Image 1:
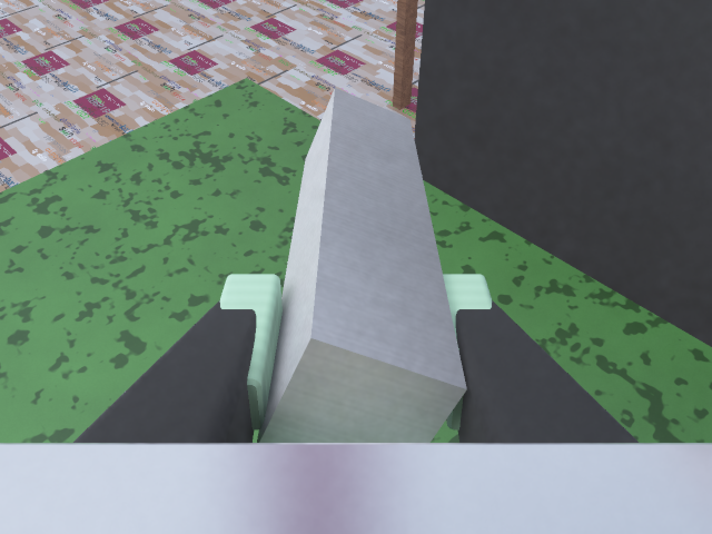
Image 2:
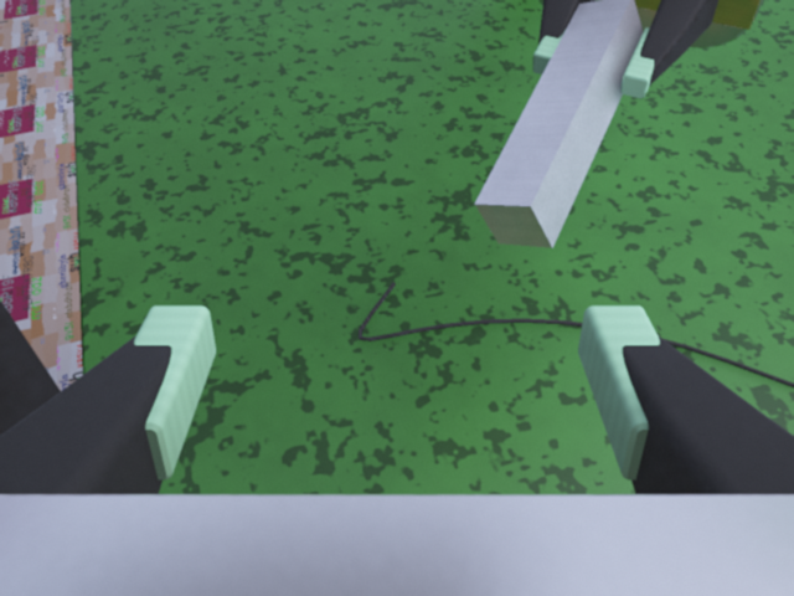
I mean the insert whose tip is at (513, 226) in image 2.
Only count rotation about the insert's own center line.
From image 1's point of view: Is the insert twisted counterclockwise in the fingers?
no

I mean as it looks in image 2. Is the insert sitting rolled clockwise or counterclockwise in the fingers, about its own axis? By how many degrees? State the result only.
23.1° counterclockwise

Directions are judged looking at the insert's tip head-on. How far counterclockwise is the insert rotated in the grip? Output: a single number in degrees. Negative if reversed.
23.1

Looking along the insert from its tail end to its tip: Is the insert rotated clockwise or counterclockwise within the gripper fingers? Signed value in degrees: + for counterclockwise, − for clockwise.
-23.1
